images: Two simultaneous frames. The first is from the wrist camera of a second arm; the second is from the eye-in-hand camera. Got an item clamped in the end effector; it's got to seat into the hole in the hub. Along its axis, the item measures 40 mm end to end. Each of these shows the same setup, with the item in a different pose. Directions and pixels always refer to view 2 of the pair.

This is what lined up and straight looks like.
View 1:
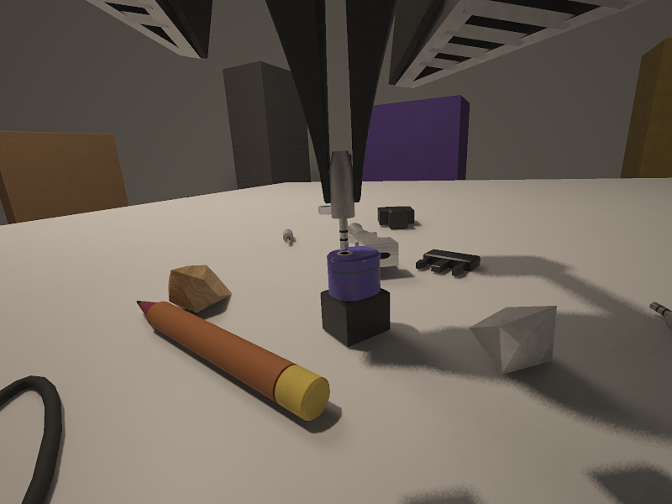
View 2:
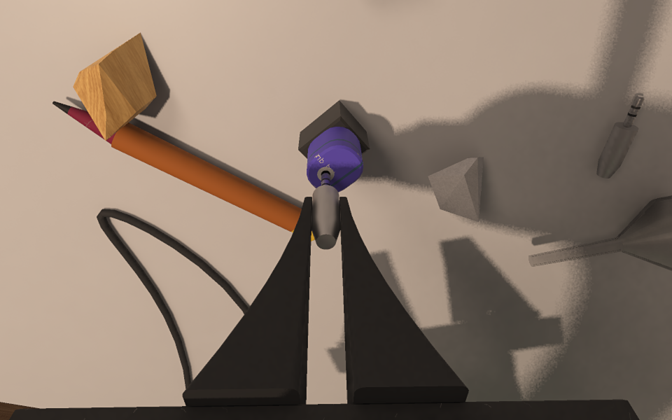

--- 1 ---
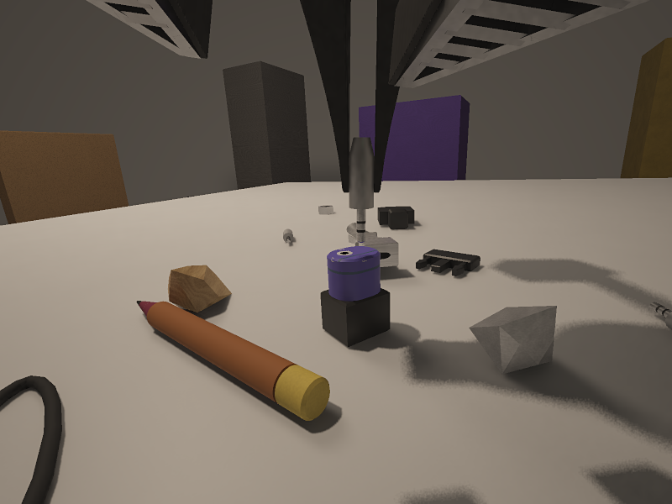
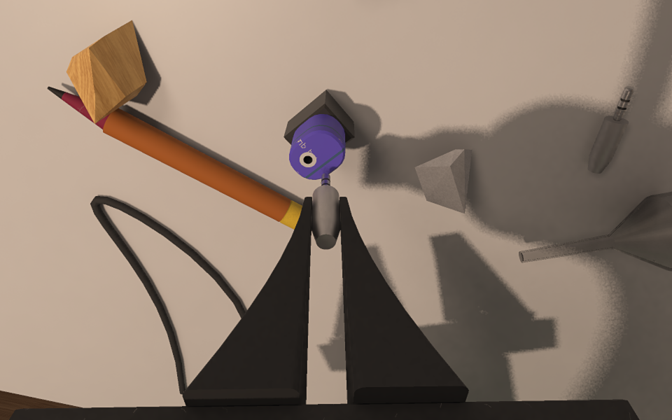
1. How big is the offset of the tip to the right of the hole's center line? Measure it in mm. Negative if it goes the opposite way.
7.6
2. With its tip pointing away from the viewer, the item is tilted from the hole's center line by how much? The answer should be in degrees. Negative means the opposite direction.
-1
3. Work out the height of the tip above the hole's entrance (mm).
5.8

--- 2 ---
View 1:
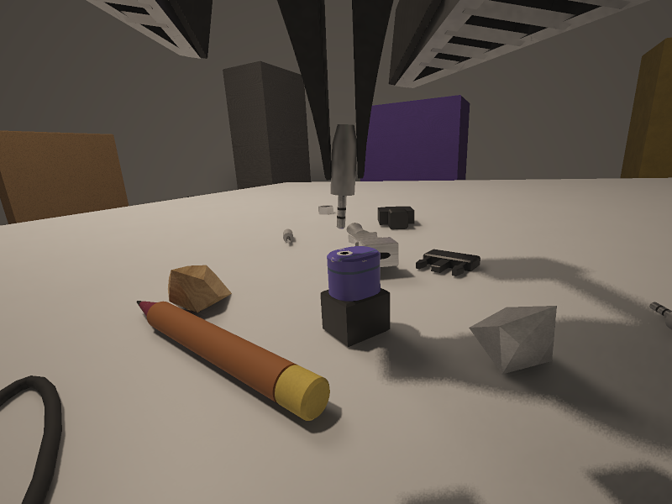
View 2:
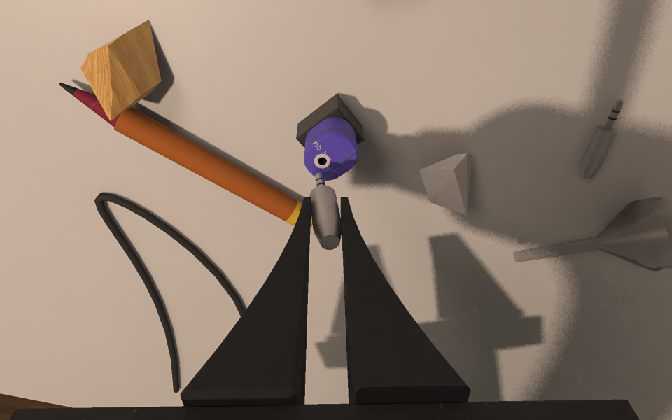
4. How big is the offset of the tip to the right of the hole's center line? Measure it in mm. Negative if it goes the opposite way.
-1.1
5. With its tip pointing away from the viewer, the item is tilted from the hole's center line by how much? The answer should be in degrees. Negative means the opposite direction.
-2
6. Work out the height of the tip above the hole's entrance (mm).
10.9
